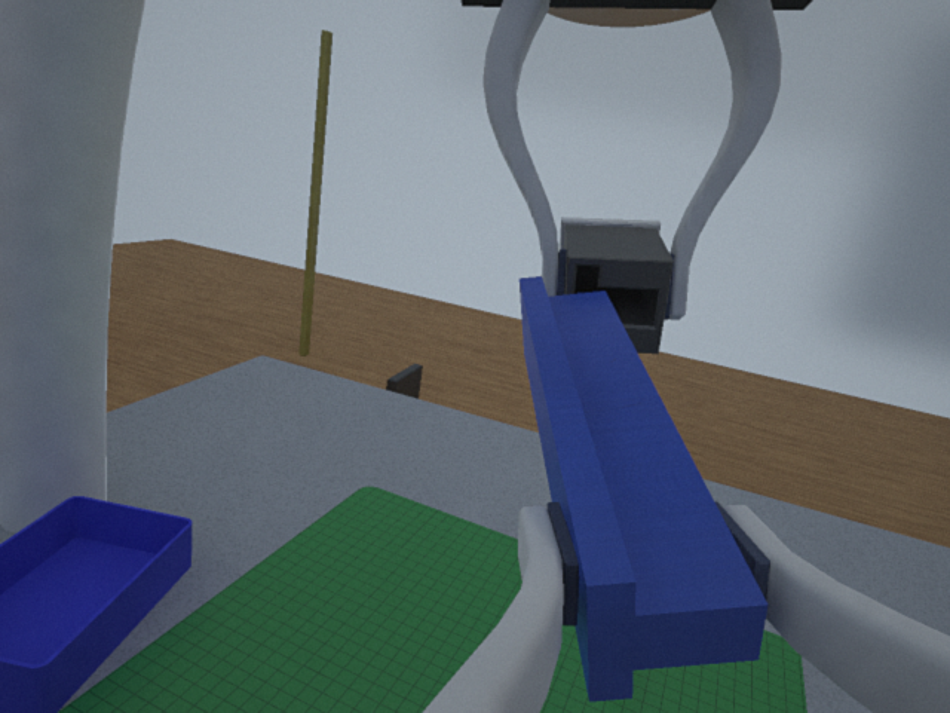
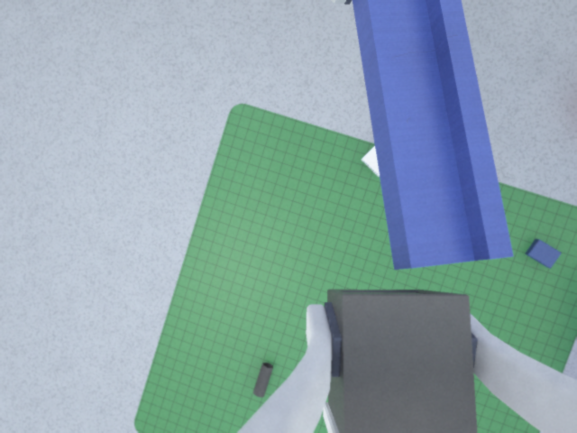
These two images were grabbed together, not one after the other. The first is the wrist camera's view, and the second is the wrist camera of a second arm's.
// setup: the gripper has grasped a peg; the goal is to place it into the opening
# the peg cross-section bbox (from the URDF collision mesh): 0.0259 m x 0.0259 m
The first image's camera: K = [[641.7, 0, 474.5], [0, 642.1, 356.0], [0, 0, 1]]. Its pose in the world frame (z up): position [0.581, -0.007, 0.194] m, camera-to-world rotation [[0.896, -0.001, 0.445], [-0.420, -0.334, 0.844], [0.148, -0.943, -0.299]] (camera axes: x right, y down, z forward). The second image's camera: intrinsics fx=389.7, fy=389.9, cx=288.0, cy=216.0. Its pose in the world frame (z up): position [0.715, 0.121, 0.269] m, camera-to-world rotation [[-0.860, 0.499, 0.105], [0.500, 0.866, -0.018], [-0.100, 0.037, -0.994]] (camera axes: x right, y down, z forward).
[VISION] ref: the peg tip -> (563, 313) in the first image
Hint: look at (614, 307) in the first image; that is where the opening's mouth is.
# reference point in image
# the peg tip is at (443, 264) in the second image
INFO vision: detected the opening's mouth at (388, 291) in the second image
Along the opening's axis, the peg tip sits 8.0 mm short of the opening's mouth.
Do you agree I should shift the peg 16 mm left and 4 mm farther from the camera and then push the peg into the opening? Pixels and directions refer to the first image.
No. That move goes the wrong way. Tilt the peg's tail end 7 degrees left and 2 degrees closer to the camera, pivoting on its tip. Turn it 6 degrees clockwise, as seen from its tail end. Shift the peg 16 mm right and 4 mm farther from the camera. Then guide it straight in.

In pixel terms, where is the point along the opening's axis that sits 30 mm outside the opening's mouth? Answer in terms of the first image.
(624, 349)

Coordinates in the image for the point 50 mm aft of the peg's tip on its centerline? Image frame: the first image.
(592, 398)

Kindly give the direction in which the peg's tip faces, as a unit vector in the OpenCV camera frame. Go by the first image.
[-0.02, -0.47, 0.88]

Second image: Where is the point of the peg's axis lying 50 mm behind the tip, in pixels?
(415, 105)

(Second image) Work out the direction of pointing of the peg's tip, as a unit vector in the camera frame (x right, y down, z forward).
[0.11, 0.98, -0.15]

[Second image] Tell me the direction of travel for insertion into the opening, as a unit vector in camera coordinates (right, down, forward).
[-0.01, 0.99, -0.15]

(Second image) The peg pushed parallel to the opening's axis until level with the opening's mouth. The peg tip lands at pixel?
(445, 291)

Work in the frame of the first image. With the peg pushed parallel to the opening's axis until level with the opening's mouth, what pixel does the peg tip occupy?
(562, 303)
